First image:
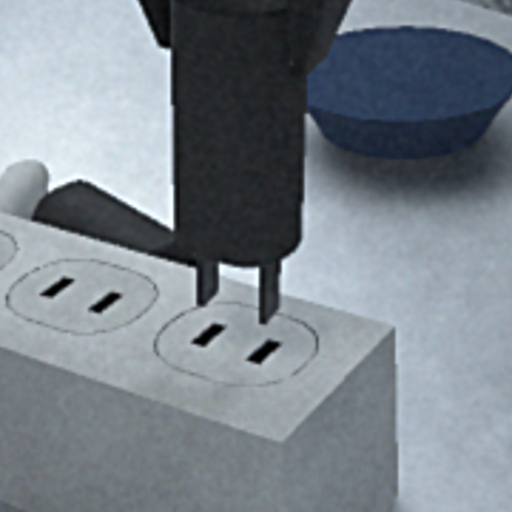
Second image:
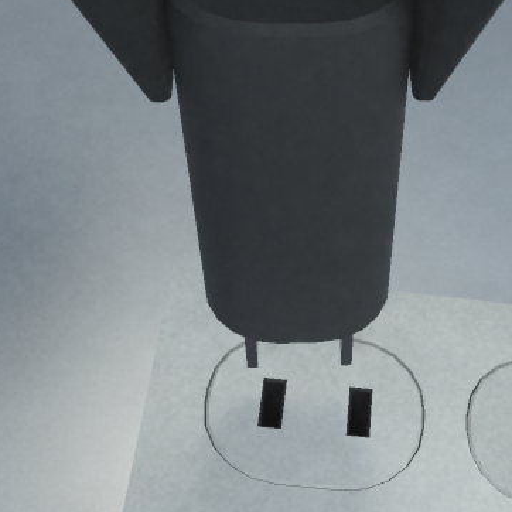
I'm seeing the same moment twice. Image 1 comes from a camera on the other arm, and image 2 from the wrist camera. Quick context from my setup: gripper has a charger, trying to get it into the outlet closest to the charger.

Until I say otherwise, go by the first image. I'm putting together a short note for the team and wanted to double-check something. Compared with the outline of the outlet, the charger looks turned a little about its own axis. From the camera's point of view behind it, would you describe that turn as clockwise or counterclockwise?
Counterclockwise
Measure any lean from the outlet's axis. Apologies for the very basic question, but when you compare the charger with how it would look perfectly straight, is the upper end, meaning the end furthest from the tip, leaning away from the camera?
No
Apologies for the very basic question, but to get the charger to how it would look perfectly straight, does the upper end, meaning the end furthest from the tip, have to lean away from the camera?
Yes
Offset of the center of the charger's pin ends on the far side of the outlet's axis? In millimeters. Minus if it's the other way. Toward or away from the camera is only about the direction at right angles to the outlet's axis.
-4.4
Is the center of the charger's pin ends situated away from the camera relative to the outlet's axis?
No
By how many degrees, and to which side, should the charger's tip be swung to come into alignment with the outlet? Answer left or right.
3 degrees, right
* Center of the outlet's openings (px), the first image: (236, 343)
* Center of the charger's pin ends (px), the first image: (238, 308)
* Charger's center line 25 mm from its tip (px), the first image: (238, 190)
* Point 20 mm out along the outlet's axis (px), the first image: (228, 252)
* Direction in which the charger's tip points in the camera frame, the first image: [-0.11, 0.84, 0.53]
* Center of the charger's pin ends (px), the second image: (299, 348)
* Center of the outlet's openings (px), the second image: (316, 407)
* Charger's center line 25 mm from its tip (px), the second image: (296, 232)
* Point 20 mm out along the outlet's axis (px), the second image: (327, 330)
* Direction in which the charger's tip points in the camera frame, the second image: [-0.06, 0.57, 0.82]
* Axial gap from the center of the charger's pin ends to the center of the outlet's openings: 10.4 mm
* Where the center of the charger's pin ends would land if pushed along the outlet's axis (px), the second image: (294, 387)
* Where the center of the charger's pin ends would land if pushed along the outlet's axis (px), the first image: (242, 355)
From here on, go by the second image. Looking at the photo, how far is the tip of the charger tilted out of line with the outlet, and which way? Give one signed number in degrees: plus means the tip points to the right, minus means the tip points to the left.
4°
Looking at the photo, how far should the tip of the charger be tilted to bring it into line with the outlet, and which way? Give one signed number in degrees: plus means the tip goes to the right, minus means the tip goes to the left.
-4°
